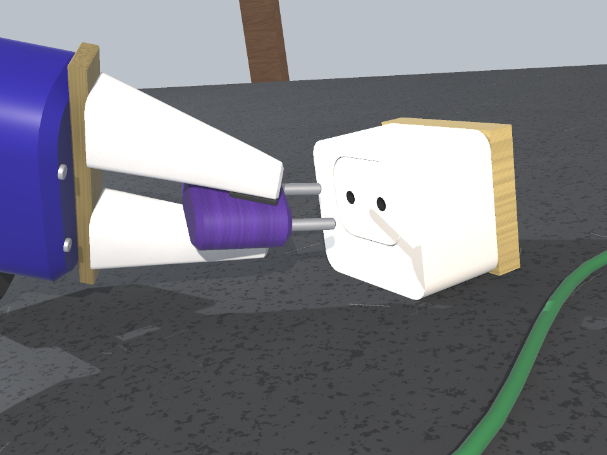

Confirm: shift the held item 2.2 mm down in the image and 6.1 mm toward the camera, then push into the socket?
No. Swing the held item's rear end 14° down in the image and 10° toward the camera, pivoting on its tip. Twist it 33° counterclockwise, as seen from its rear end. Then make that move, and slide it straight in.
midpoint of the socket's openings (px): [365, 200]
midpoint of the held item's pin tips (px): [326, 205]
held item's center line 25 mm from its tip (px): [261, 207]
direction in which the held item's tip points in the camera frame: [0.94, -0.03, 0.33]
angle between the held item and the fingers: 20°
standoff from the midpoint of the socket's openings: 13.0 mm
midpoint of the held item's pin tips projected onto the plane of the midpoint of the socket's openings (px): [355, 197]
